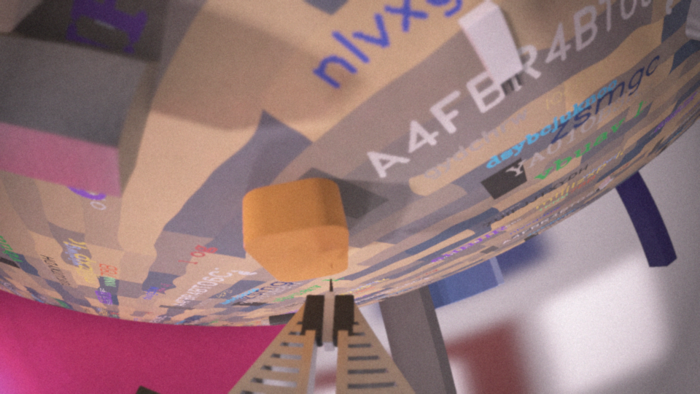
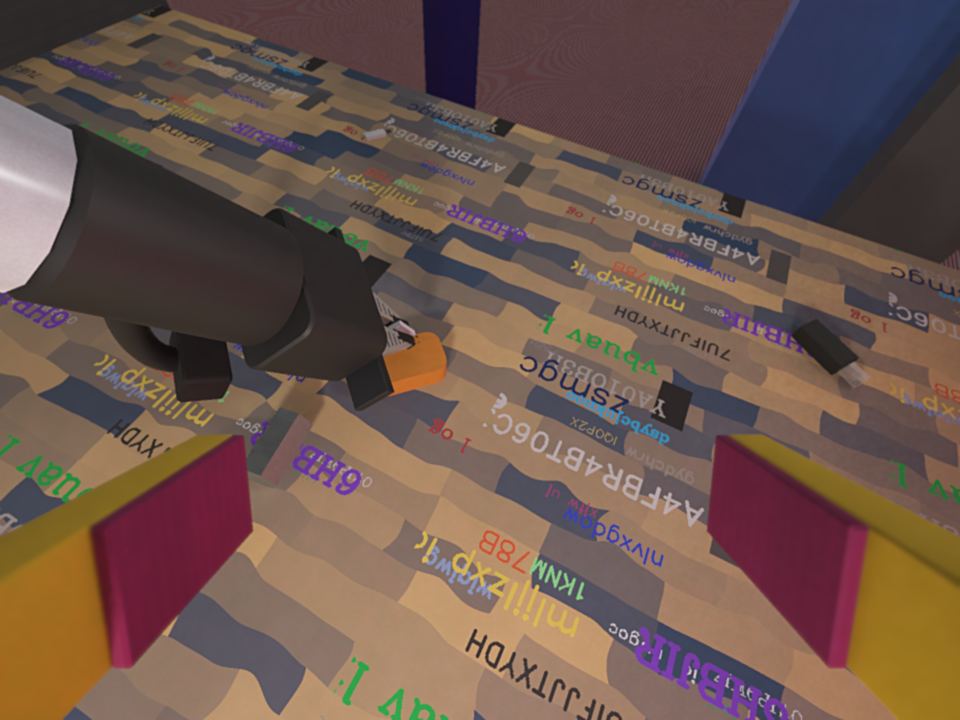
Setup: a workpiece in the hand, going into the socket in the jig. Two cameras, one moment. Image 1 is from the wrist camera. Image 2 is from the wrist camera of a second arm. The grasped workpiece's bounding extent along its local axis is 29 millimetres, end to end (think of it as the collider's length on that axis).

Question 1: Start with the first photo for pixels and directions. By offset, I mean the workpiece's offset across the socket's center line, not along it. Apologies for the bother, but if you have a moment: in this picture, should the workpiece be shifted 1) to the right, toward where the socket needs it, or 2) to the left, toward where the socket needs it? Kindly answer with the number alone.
1
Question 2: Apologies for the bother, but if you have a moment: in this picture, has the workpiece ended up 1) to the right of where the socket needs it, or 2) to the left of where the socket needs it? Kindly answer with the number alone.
2
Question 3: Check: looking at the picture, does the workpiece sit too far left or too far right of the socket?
Too far left
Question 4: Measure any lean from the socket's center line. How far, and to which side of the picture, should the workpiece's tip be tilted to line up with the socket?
11° to the left
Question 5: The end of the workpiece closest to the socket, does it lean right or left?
It leans right.
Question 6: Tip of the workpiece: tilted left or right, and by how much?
Right by 11°
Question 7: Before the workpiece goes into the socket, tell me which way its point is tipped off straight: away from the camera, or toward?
Away
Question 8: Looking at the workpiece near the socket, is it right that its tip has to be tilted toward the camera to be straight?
Yes
